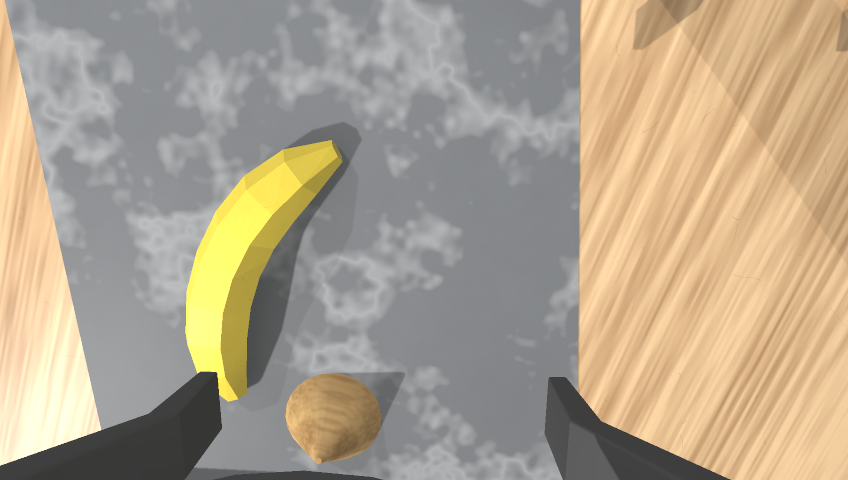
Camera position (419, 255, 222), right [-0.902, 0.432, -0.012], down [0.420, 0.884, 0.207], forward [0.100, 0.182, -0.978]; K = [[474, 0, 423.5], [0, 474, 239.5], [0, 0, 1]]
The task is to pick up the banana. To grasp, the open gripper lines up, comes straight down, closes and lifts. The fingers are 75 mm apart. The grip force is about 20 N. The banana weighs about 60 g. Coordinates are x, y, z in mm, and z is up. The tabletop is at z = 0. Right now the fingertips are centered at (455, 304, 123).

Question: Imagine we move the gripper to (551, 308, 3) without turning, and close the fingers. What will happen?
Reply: It's held firmly, and lifts cleanly.

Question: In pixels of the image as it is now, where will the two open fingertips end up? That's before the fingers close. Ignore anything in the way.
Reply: (160, 352) and (310, 354)
